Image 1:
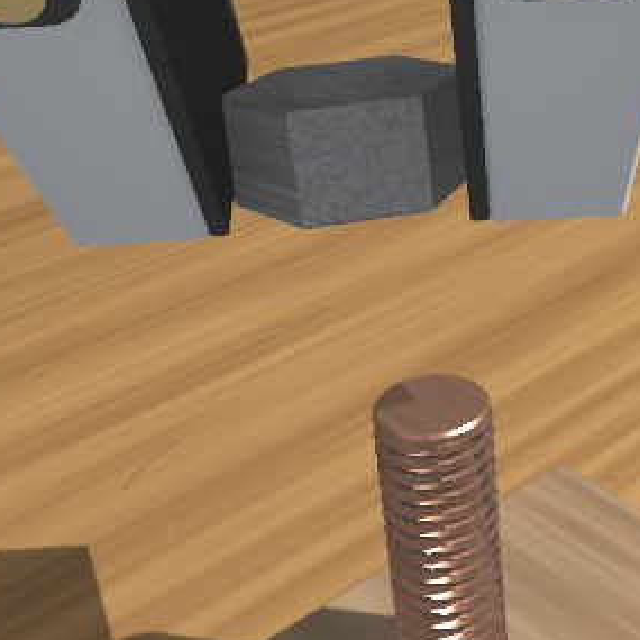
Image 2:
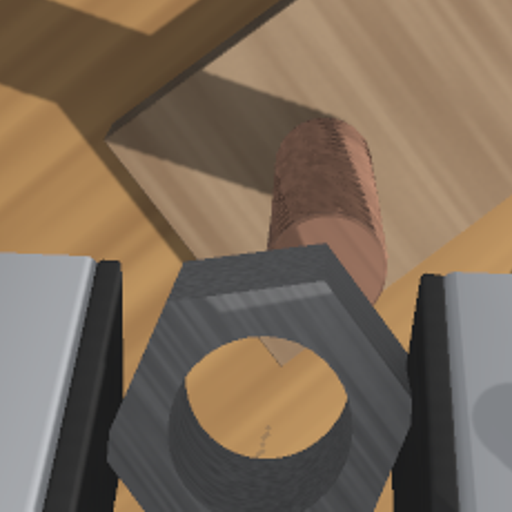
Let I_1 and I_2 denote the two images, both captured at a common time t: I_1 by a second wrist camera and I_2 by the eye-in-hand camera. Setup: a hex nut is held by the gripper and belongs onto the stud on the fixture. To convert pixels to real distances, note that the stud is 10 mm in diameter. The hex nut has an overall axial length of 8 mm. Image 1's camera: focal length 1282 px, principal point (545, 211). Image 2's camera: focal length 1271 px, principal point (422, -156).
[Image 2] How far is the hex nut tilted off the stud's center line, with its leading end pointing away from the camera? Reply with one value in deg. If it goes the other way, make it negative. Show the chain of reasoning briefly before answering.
Leading end at (268, 374)
10 mm back along its center line: (258, 440)
If it were straight, that would be at (263, 458)
The difference has a component of 17.8 px closer to the camera
At about 16.93 px/mm, that's 17.8 / 16.93 = 1.1 mm
Its back end leans asin(1.1 / 10) = 6° that way, so its leading end points farther from the camera
=> 6

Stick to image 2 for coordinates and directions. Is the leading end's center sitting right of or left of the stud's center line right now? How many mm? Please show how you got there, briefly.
Leading end at (268, 374), stud at (327, 272)
Gap along the axis ≈ 18.8 mm
Pushed straight on, it lands at (276, 260)
Its miss has a component of 50.9 px left
Scale that way ≈ 12.58 px/mm
Offset = 50.9 / 12.58 = 4.0 mm
=> left, 4.0 mm

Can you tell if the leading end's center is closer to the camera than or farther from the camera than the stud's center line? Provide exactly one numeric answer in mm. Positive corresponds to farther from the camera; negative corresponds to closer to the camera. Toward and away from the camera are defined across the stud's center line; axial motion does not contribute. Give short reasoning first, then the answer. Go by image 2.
Image 2: leading end at (268, 374), stud at (327, 272)
Image 1: leading end at (359, 190), stud at (431, 403)
Let g be the gap along the axis, d the offset away from image 2's camera, and s the offset to the right in image 2
s ≈ -4.0 mm
In image 2 it looks 6.1 mm out along the axis: 0.38 g + 0.92 d + 0.05 s = 6.1
In image 1 it looks 16.5 mm out along the axis: 0.85 g - 0.53 d - 0.01 s = 16.5
Solving: g = 18.8 mm, d = -0.9 mm
=> -0.9
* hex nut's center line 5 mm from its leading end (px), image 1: (350, 126)
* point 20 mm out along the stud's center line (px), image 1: (411, 177)
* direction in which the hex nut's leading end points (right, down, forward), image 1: [0.08, 0.95, 0.31]
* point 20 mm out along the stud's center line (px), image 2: (331, 396)
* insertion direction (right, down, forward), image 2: [-0.09, -0.07, 0.99]
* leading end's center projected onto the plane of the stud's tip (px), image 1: (381, 401)

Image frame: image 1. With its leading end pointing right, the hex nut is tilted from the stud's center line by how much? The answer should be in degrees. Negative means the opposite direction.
1

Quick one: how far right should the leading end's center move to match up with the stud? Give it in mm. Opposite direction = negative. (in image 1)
4.0

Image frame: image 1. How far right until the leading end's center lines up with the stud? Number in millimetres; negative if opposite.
4.0
